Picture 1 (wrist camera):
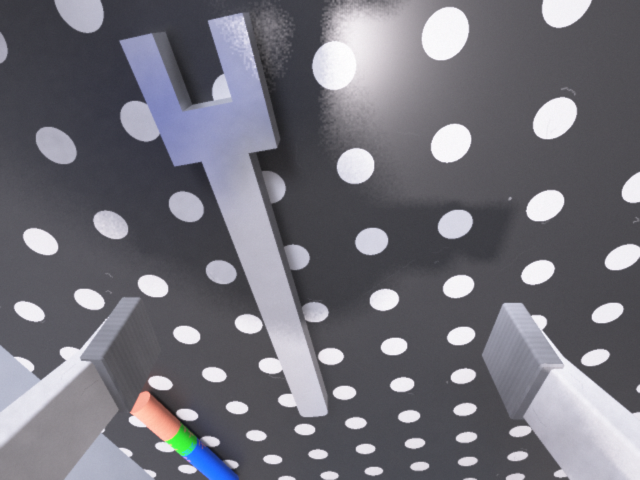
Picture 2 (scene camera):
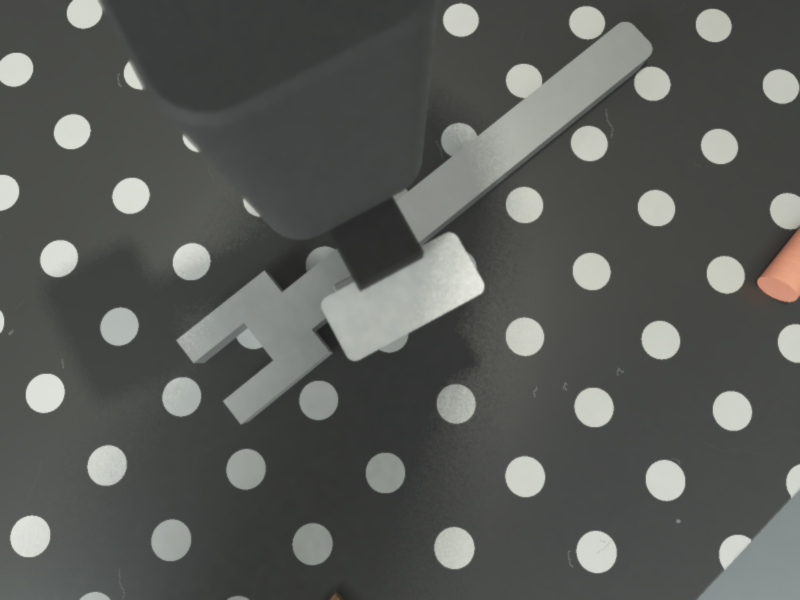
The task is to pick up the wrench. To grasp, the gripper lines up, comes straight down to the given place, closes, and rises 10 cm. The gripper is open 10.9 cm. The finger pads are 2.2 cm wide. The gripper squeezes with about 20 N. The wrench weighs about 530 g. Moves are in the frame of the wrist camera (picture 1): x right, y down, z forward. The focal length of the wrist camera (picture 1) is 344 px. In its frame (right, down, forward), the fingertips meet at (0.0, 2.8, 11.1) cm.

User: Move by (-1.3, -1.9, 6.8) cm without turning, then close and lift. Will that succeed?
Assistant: Yes

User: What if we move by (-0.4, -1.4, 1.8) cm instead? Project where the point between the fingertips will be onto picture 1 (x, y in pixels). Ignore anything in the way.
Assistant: (309, 277)

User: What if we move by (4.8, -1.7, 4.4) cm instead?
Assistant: (427, 265)

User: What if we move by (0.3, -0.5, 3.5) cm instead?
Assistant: (328, 294)

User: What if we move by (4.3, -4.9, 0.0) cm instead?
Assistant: (455, 177)
